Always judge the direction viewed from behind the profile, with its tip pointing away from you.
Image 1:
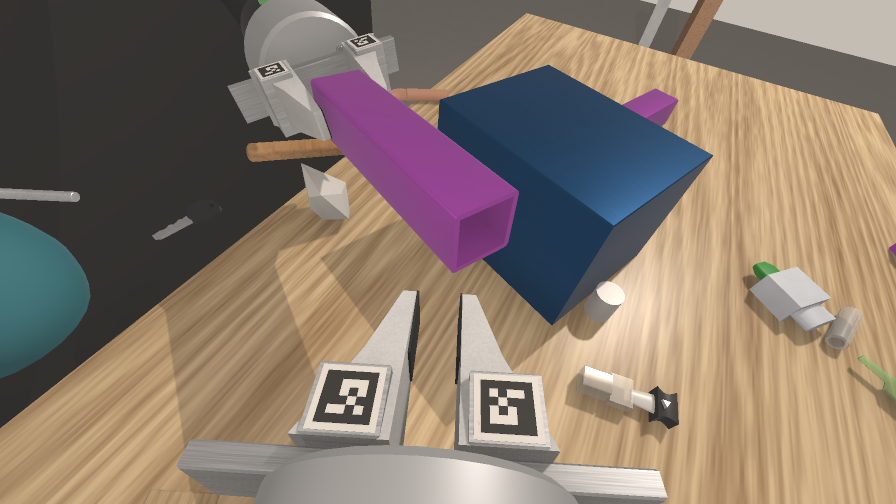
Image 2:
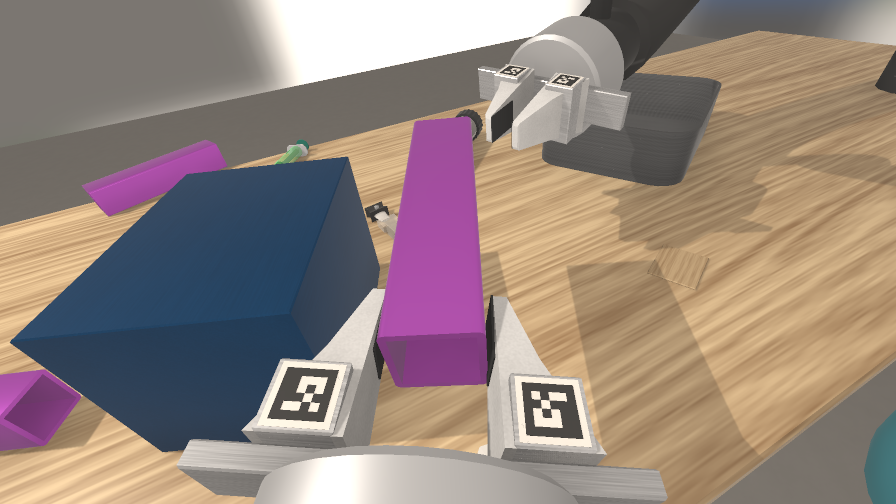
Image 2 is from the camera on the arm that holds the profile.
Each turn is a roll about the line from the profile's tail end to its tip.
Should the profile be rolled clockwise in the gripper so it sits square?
yes

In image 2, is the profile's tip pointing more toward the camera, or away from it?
away

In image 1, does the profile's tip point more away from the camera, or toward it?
toward
